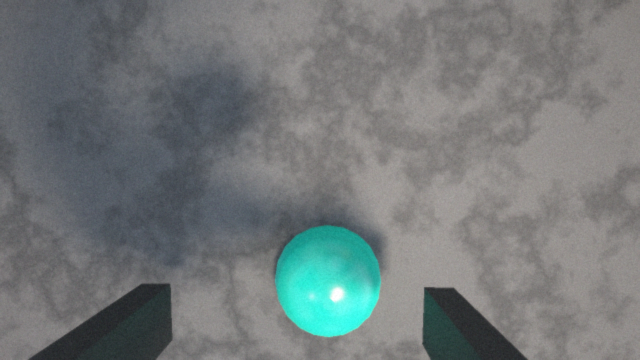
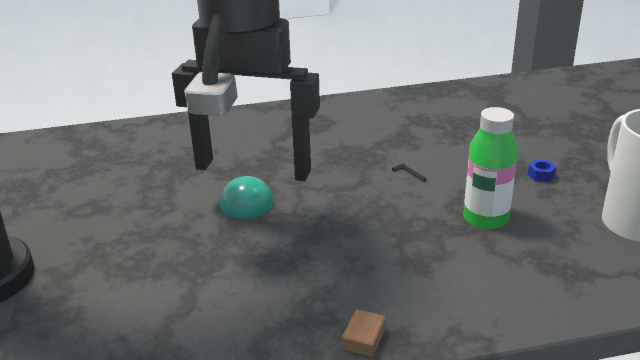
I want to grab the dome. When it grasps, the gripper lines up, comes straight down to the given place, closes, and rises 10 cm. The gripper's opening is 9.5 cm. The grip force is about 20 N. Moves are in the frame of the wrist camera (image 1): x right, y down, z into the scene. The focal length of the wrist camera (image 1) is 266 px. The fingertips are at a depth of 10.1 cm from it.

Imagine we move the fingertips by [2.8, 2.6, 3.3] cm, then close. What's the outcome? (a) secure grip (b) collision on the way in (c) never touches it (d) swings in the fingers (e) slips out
e

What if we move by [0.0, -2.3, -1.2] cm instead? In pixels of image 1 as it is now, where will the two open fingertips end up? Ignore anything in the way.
[154, 258] and [435, 261]

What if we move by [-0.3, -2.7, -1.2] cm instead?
[144, 247] and [425, 251]

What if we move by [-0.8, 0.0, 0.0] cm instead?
[153, 310] and [401, 314]

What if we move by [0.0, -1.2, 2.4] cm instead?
[201, 259] and [402, 261]
